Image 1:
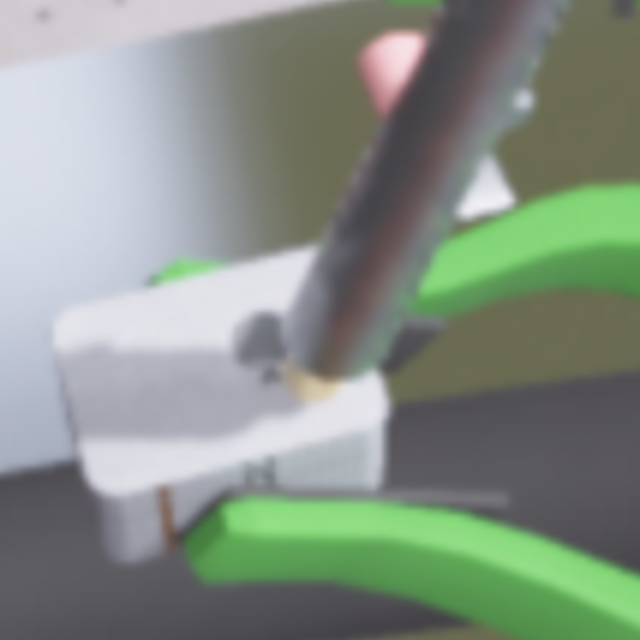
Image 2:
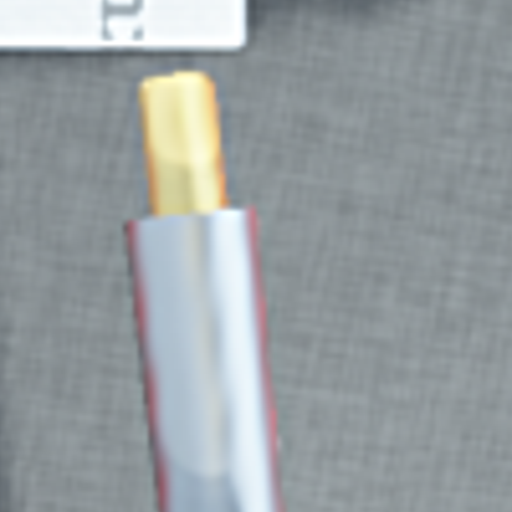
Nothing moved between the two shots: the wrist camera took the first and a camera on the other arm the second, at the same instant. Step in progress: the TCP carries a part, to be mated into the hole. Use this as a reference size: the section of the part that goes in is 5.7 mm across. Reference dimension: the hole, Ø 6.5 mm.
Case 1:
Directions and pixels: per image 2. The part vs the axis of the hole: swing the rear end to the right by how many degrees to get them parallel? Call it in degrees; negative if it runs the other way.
-6

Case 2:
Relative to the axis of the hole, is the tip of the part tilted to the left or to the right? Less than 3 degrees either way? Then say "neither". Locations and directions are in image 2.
left

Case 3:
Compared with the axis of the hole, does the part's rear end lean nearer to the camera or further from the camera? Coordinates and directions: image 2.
nearer

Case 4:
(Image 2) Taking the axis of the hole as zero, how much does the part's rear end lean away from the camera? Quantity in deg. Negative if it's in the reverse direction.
-11

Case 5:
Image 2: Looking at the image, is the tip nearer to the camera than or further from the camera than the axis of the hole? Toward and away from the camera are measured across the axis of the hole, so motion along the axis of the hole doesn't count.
nearer

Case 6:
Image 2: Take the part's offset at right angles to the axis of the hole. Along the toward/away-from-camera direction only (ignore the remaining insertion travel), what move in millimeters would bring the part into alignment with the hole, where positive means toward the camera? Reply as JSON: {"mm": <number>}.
{"mm": -3}

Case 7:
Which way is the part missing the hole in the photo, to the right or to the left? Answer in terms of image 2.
It's missing it to the right.

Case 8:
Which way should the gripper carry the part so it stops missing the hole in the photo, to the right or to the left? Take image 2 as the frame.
It should carry it to the left.

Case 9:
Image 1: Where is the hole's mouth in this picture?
(261, 338)

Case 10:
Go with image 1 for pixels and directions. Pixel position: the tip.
(311, 379)

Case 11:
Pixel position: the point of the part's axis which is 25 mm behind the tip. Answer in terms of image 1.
(372, 261)

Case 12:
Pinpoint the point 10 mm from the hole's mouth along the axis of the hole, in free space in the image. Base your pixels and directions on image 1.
(259, 287)

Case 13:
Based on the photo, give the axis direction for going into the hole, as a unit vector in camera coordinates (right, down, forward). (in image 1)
[-0.10, 0.55, 0.83]

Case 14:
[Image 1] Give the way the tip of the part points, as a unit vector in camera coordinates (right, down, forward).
[-0.31, 0.50, 0.81]

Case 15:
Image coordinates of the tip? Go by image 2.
(175, 78)

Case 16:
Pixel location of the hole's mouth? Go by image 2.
(83, 37)

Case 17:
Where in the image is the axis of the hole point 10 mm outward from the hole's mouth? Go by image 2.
(84, 168)

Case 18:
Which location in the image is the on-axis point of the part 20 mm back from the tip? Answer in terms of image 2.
(203, 347)

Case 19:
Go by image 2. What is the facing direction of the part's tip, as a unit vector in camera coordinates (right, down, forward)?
[-0.11, -0.99, 0.09]

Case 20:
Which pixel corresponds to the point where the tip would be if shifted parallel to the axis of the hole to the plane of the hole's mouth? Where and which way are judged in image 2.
(175, 40)

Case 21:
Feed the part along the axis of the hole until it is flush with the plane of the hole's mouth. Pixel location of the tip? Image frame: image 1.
(311, 393)
